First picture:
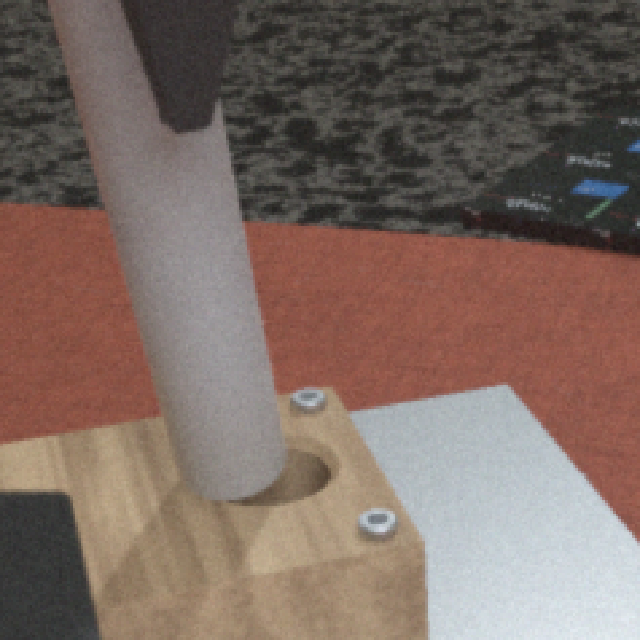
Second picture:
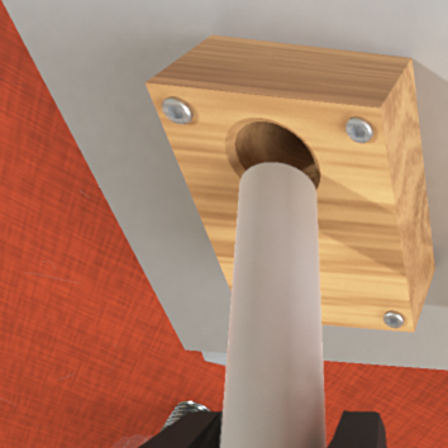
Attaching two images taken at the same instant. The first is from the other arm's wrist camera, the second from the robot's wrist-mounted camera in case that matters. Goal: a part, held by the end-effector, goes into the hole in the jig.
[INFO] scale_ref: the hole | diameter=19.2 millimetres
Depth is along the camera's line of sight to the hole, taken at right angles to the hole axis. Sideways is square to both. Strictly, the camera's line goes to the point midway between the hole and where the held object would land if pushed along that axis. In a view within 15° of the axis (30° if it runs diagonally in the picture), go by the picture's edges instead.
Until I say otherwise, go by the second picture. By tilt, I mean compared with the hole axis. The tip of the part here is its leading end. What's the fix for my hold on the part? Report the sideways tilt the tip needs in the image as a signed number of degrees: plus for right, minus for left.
18°

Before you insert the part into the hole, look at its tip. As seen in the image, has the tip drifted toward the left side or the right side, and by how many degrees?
The left side, 18 degrees

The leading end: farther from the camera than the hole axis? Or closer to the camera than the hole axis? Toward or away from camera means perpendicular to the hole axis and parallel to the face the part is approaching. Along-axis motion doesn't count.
Farther

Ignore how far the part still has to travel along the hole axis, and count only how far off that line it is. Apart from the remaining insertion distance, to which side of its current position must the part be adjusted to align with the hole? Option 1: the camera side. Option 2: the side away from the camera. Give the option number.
1
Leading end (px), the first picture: (231, 457)
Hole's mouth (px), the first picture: (269, 468)
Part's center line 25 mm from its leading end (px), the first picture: (205, 344)
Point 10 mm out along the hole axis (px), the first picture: (264, 413)
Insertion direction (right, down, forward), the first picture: [0.06, 0.88, 0.46]
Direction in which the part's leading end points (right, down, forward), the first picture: [0.11, 0.68, 0.72]
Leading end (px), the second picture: (279, 192)
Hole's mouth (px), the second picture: (273, 162)
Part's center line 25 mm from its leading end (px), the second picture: (278, 259)
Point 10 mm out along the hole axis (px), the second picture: (257, 181)
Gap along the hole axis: 4 mm
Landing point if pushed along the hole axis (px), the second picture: (284, 184)
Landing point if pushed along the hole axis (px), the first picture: (233, 479)
